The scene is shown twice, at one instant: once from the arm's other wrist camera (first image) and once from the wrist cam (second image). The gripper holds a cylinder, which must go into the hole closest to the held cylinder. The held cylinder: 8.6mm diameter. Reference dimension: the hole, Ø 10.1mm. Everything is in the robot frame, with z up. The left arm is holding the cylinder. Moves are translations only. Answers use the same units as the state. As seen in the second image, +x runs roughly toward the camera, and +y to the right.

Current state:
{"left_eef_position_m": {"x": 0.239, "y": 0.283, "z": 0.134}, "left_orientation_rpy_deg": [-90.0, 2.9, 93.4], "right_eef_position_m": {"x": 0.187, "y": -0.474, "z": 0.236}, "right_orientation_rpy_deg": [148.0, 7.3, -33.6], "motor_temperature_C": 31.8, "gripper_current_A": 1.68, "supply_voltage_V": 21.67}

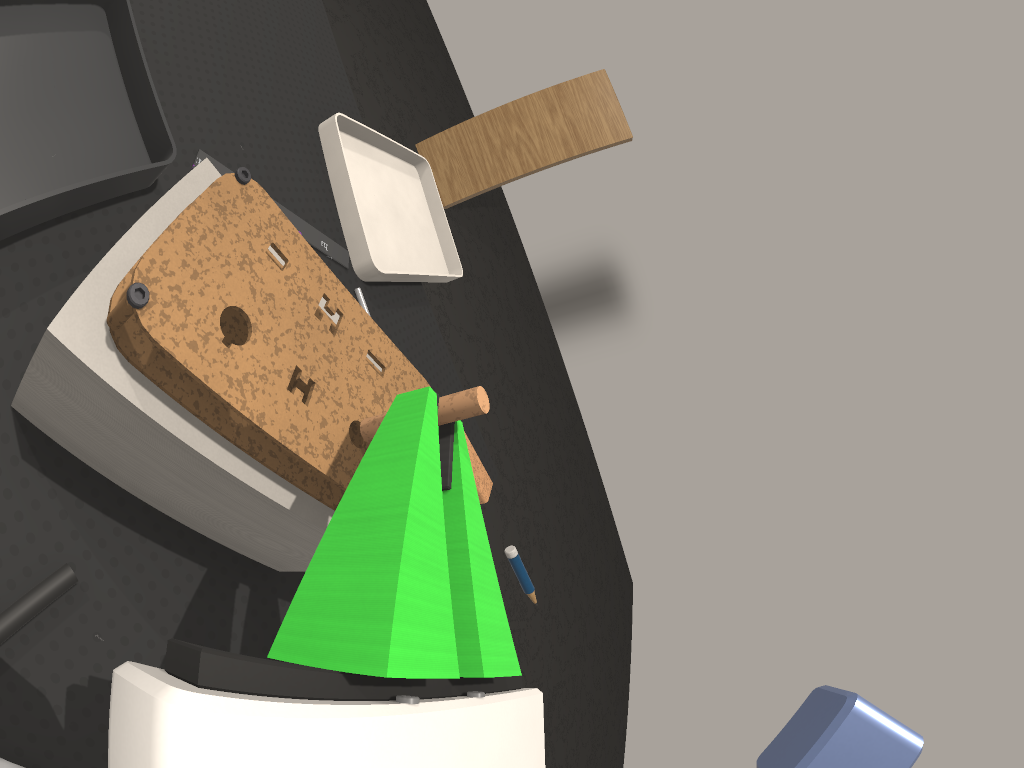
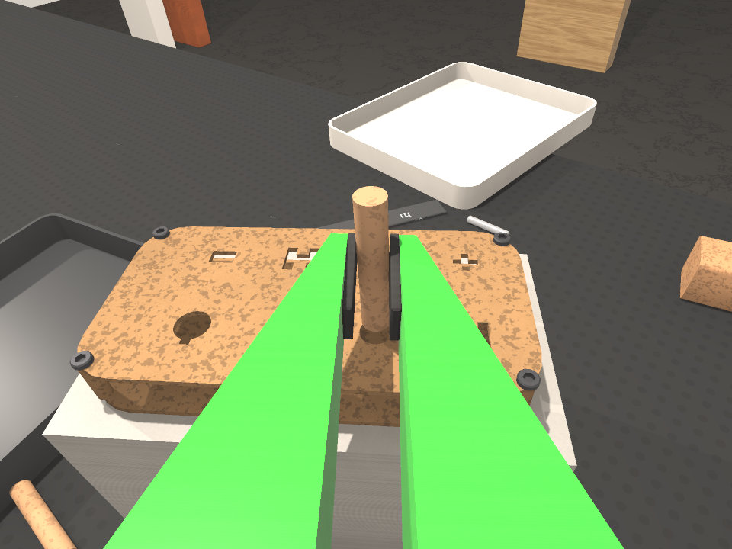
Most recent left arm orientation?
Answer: [-90.0, 2.9, 93.4]
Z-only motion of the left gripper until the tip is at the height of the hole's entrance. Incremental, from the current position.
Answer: {"x": 0.000, "y": 0.000, "z": -0.004}
